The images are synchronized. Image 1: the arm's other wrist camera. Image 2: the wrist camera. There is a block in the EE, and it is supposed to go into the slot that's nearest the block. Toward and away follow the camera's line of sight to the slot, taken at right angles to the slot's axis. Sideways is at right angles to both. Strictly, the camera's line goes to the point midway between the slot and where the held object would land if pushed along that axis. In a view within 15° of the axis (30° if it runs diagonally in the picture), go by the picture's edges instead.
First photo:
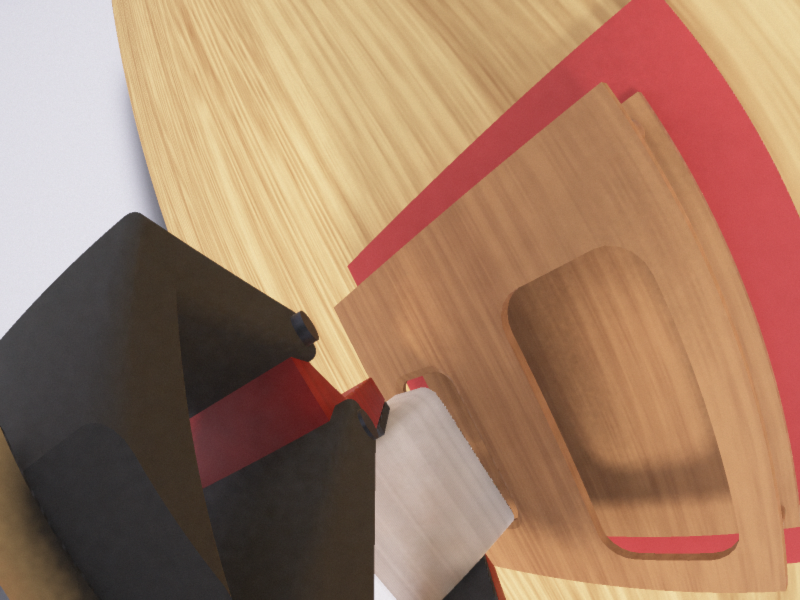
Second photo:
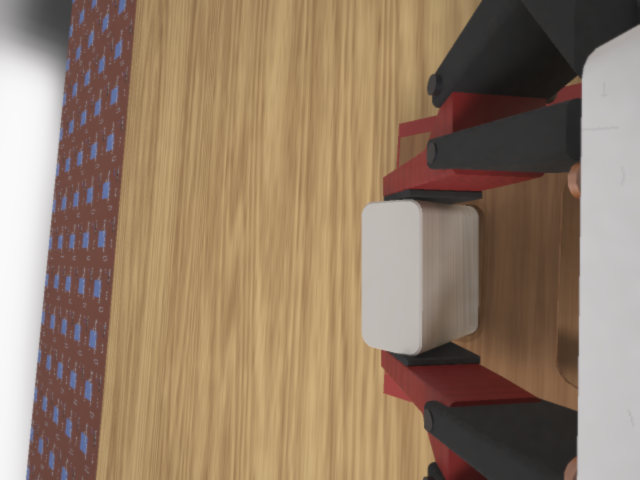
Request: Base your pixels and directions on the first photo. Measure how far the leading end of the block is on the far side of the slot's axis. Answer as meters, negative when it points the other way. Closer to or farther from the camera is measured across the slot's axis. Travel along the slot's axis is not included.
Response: -0.0014

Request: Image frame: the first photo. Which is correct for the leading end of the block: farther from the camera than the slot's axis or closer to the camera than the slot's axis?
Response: closer

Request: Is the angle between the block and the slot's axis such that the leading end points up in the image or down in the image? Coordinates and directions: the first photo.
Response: up
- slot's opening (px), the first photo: [456, 454]
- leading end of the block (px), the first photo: [453, 459]
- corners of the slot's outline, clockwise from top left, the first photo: [395, 385], [442, 369], [521, 524], [466, 518]
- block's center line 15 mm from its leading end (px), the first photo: [414, 496]
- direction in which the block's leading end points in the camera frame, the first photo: [0.69, -0.42, 0.59]
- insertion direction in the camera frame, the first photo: [0.74, -0.33, 0.58]
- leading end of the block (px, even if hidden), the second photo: [449, 268]
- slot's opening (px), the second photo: [448, 268]
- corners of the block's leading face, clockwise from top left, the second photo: [424, 209], [477, 207], [477, 333], [424, 324]
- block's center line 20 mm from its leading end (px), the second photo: [420, 272]
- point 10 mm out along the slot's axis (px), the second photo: [435, 267]
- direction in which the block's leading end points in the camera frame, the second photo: [0.70, -0.01, 0.71]
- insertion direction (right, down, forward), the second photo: [0.70, 0.09, 0.71]
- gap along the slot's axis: 0.0023 m
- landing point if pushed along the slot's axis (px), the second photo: [452, 269]
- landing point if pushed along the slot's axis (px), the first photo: [459, 454]

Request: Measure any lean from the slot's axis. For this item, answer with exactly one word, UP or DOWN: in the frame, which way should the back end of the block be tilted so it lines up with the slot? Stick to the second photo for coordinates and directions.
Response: UP

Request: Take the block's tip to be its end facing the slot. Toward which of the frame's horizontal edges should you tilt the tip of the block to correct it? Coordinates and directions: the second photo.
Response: Toward the bottom edge
